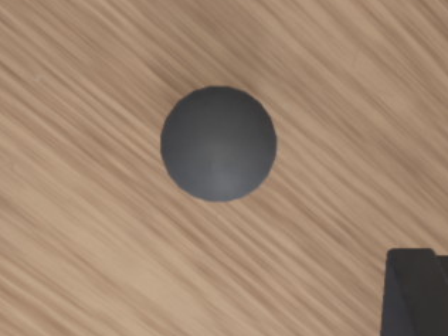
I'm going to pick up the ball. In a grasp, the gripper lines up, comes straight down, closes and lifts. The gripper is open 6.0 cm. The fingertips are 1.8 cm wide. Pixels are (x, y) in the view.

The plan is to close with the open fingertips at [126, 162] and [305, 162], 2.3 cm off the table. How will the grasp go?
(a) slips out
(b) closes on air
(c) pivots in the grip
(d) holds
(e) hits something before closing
d
